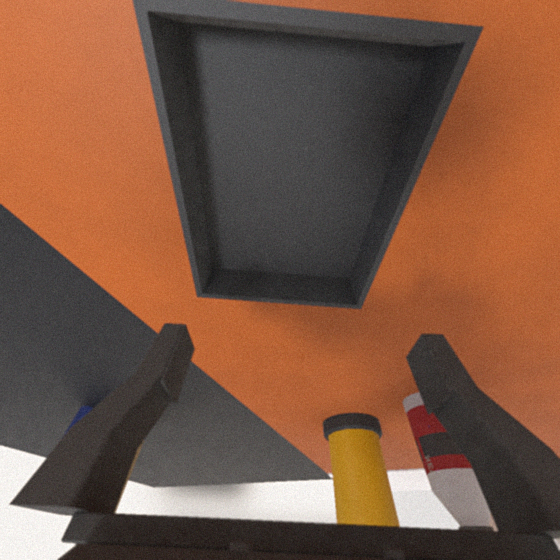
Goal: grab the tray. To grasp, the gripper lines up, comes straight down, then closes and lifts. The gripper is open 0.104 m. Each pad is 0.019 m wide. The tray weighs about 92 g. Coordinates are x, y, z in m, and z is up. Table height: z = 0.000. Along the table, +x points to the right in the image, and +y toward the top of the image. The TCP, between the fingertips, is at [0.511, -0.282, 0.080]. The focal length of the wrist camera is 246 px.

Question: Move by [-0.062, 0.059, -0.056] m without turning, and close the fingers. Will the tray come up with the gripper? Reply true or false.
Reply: true

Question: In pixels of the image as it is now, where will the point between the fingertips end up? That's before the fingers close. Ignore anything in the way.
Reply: [177, 170]

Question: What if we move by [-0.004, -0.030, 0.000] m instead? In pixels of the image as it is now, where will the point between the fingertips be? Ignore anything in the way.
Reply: [291, 372]

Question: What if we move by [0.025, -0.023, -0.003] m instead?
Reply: [346, 363]
